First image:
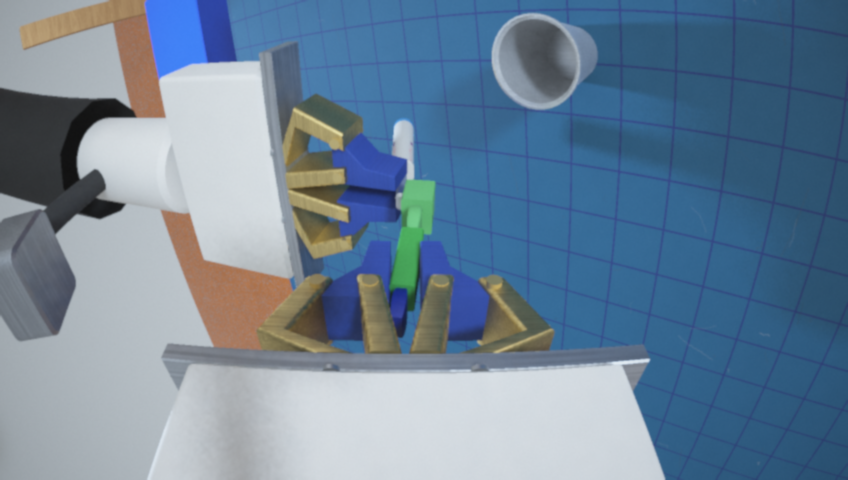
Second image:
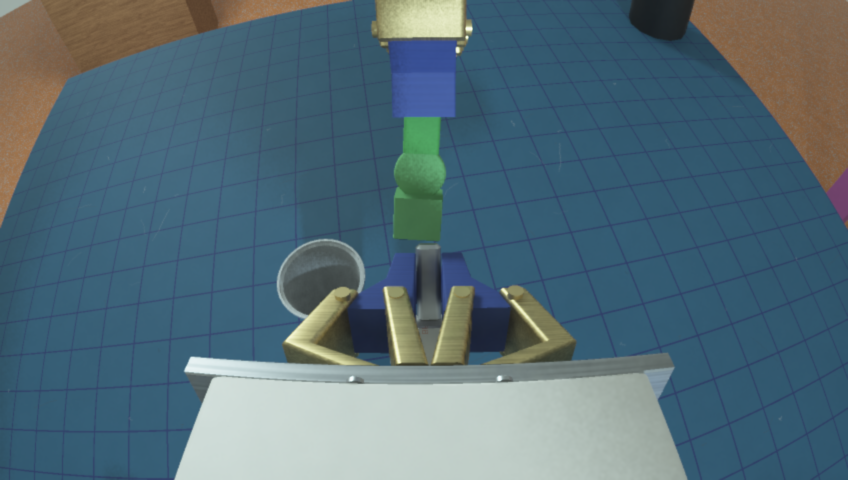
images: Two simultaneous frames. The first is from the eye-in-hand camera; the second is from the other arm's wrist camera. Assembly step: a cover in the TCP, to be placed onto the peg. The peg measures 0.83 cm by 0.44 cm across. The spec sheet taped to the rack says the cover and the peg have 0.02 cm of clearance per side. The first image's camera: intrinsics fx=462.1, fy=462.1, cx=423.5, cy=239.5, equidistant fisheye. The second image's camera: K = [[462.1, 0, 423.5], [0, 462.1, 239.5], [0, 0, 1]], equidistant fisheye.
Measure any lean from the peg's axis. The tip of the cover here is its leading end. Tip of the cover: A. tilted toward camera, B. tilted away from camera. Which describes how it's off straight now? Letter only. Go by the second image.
B
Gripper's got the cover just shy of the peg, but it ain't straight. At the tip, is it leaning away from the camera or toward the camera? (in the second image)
Away
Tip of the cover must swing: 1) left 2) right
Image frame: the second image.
2
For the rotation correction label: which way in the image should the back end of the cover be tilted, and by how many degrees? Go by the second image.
Left, 3.7°
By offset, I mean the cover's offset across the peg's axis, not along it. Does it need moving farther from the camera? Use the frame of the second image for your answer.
No.
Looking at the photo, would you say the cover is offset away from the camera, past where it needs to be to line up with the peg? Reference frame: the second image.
Yes
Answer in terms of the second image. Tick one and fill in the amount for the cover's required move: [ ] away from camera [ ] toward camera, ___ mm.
Toward camera, 8 mm
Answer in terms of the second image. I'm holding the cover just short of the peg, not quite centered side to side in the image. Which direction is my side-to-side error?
Leftward.
